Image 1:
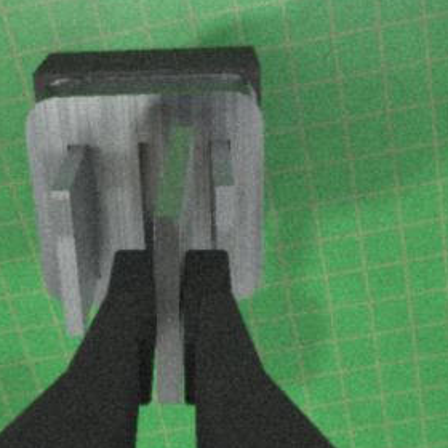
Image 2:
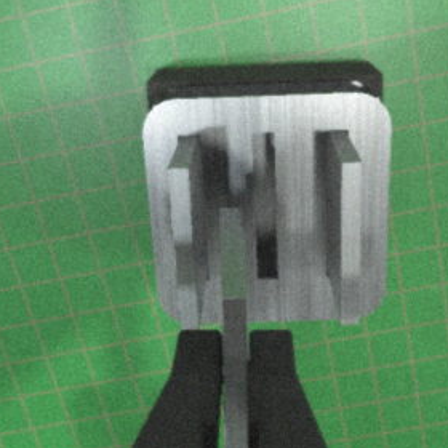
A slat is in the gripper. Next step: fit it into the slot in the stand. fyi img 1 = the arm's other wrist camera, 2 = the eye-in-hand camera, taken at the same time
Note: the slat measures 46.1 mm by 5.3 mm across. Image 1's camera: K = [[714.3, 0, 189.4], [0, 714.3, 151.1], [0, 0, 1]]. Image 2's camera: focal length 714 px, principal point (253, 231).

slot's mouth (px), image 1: (152, 211)
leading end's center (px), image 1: (183, 204)
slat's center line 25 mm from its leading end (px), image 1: (177, 246)
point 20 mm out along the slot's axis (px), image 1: (149, 241)
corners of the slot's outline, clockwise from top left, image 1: (137, 142), (159, 141), (166, 276), (146, 276)
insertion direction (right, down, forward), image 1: [0.00, -0.36, 0.93]
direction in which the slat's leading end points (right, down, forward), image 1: [0.05, -0.36, 0.93]
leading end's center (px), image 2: (230, 285)
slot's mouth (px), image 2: (265, 208)
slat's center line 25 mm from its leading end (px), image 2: (232, 327)
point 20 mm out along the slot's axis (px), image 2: (266, 231)
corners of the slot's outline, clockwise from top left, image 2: (251, 132), (274, 132), (278, 278), (257, 279)
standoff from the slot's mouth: 24.6 mm
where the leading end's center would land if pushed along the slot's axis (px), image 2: (232, 251)
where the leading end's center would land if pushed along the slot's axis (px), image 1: (184, 170)

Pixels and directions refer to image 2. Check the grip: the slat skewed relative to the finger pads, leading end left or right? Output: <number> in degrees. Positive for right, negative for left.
-3

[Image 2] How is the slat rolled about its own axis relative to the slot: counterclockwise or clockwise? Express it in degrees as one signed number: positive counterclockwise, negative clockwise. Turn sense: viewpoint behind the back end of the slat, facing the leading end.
-2

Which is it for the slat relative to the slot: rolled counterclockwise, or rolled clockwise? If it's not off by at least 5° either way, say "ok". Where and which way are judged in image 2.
ok

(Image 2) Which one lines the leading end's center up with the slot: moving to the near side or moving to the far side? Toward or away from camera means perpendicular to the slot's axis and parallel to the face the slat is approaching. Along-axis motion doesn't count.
near side

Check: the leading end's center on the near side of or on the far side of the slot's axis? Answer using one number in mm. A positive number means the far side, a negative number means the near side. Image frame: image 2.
+14.4

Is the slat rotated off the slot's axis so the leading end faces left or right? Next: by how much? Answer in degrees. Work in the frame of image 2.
left, 3°

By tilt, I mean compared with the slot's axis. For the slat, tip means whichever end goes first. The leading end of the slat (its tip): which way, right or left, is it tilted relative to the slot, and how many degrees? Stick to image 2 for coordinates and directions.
Left, 3°

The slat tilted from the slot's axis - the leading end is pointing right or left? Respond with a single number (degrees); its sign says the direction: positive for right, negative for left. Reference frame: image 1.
+3

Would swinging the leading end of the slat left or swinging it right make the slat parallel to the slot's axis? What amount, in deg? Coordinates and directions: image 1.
left, 3°

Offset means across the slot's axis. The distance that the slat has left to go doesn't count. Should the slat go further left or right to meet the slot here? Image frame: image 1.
left
